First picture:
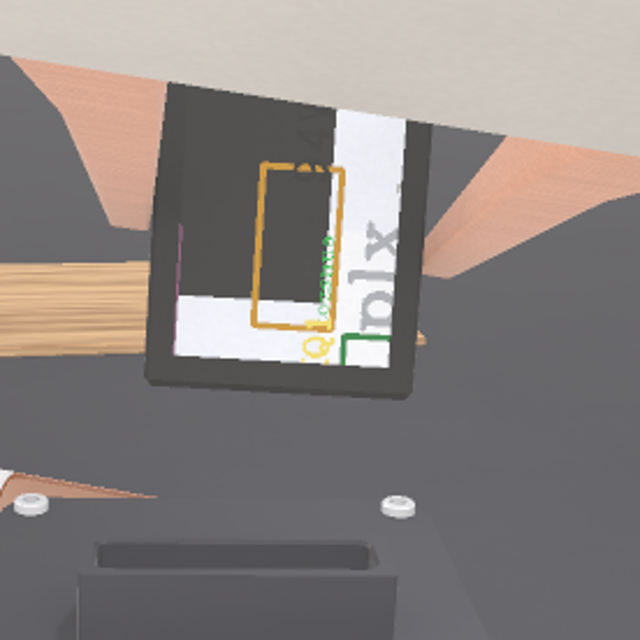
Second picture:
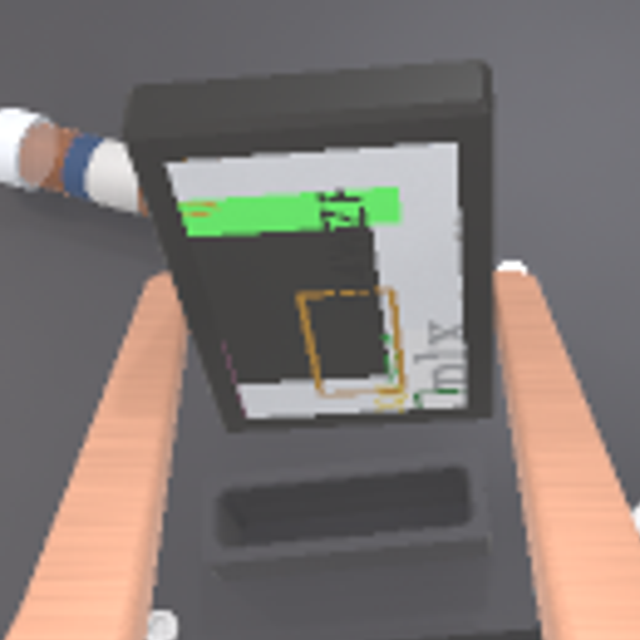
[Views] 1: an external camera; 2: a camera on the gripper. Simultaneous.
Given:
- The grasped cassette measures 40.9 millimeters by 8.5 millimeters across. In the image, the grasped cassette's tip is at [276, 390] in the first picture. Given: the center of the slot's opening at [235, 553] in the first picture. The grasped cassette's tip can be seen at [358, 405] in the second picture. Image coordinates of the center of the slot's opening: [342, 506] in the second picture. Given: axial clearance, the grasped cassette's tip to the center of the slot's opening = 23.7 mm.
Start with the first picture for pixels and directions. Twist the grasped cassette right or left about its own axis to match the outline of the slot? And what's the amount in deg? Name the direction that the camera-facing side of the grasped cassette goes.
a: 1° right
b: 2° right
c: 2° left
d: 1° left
b
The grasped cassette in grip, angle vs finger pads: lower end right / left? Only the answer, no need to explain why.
Right
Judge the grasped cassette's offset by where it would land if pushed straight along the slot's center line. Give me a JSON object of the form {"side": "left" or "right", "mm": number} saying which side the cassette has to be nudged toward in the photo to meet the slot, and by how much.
{"side": "left", "mm": 5.4}
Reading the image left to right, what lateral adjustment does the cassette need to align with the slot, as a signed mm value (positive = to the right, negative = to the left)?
-5.4 mm
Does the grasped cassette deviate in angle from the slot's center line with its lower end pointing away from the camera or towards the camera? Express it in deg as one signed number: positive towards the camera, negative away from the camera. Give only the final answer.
10
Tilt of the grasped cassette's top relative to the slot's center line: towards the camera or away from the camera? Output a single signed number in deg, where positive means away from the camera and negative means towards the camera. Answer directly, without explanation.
10
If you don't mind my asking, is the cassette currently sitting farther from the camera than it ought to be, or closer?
farther
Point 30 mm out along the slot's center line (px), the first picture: [241, 365]
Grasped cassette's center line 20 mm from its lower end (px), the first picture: [285, 259]
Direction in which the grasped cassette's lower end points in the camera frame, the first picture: [-0.06, 0.99, 0.11]
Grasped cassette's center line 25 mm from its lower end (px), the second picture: [341, 308]
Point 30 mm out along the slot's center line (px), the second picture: [314, 443]
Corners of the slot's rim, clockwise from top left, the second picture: [217, 490], [466, 465], [472, 522], [218, 546]
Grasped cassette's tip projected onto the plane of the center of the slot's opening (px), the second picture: [375, 458]
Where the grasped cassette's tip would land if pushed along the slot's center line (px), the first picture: [270, 533]
